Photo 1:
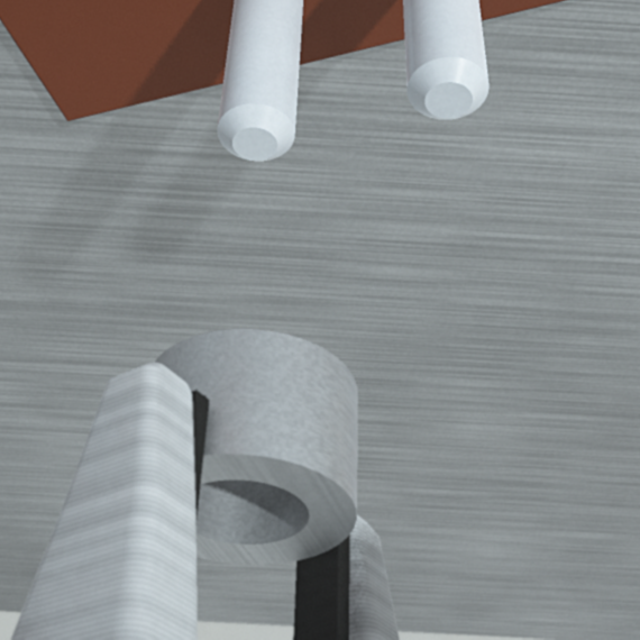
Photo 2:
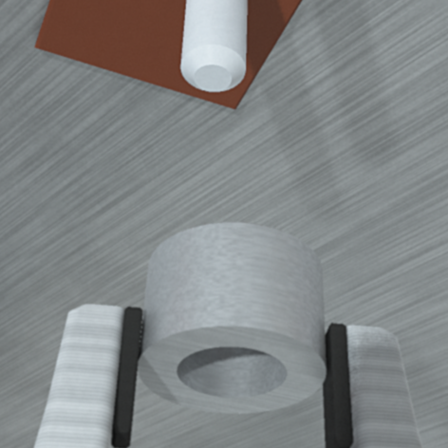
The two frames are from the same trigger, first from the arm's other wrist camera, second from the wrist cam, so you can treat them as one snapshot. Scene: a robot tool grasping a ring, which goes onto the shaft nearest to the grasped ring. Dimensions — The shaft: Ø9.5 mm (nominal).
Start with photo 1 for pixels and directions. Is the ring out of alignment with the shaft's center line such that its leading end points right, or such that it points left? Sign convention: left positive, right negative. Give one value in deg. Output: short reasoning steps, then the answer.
Leading end at (252, 390)
10 mm back along its center line: (245, 476)
If it were straight, that would be at (245, 476)
The difference has a component of 0.5 px left
At about 10.27 px/mm, that's 0.5 / 10.27 = 0.0 mm
Its back end leans asin(0.0 / 10) = 0° that way
Answer: 0
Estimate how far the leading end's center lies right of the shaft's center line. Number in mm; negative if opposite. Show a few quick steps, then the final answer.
Leading end at (252, 390), shaft at (254, 144)
Gap along the axis ≈ 33.0 mm
Pushed straight on, it lands at (271, 167)
Its miss has a component of 18.1 px right
Scale that way ≈ 8.16 px/mm
Offset = 18.1 / 8.16 = 2.2 mm
Answer: 2.2
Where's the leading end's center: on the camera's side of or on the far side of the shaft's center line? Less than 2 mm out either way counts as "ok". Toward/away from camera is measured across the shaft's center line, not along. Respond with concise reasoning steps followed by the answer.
Photo 1: leading end at (252, 390), shaft at (254, 144)
Photo 2: leading end at (235, 272), shaft at (212, 78)
Let g be the gap along the axis, d the offset away from photo 1's camera, and s the offset to the right in photo 1
s ≈ 2.2 mm
In photo 1 it looks 25.3 mm out along the axis: 0.69 g + 0.73 d - 0.01 s = 25.3
In photo 2 it looks 4.2 mm across the axis (right is positive): 0.73 d + 0.69 s = 4.2
Solving: g = 32.8 mm, d = 3.7 mm
Answer: Far side
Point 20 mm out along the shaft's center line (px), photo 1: (242, 270)
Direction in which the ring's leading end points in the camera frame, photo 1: [0.03, -0.74, 0.67]
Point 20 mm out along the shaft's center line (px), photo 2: (206, 185)
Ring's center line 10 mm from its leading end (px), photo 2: (233, 343)
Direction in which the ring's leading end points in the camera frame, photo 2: [0.01, -0.79, 0.61]
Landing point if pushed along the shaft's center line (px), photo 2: (240, 84)
